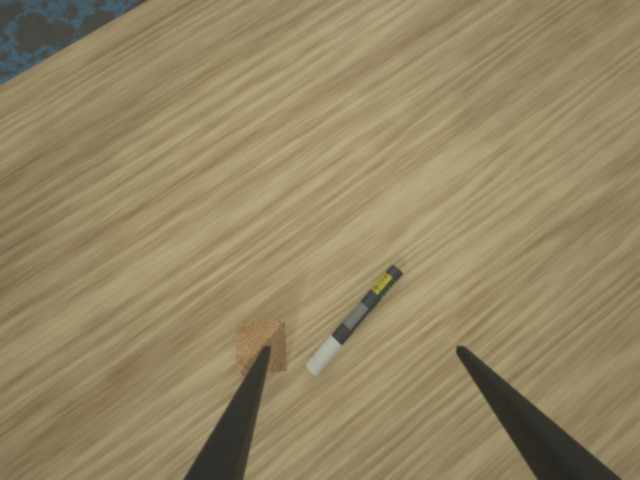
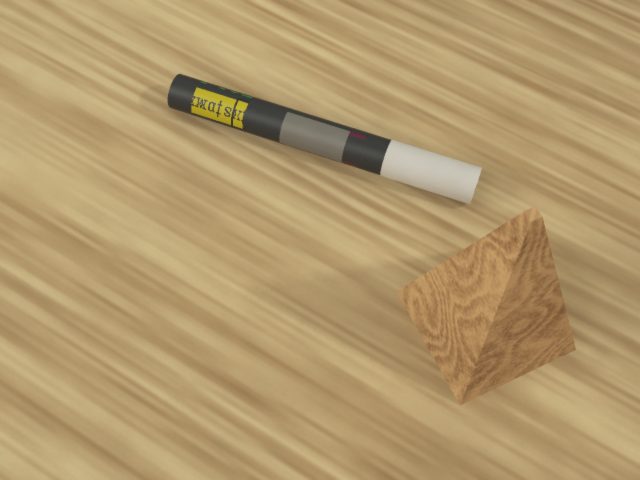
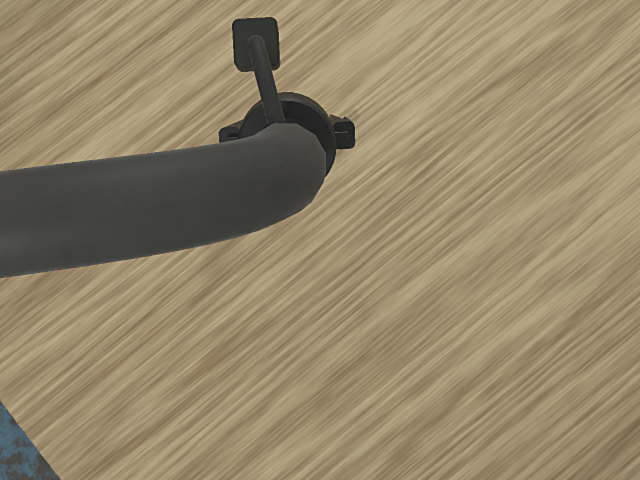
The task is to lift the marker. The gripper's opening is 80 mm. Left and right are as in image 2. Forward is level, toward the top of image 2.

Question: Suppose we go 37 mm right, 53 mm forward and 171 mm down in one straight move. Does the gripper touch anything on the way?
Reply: No
